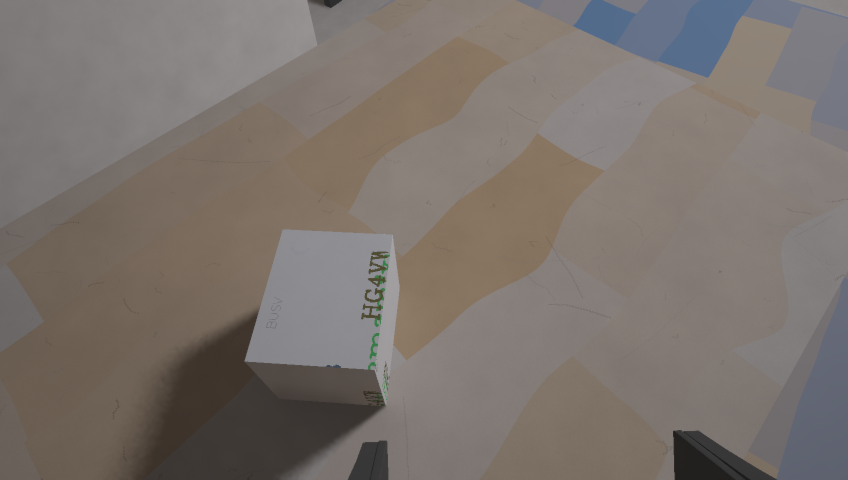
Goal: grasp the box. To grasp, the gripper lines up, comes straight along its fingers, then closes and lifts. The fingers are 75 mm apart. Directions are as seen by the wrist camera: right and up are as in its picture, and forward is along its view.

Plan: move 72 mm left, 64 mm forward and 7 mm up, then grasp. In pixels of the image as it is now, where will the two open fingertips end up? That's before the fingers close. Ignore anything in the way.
[216, 374] and [406, 367]

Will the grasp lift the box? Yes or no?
Yes
